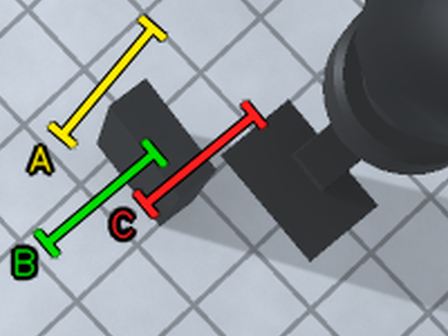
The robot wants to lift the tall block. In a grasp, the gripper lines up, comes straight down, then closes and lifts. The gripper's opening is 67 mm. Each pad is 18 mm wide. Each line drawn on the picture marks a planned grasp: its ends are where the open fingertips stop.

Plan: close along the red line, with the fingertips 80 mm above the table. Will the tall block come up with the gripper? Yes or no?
Yes
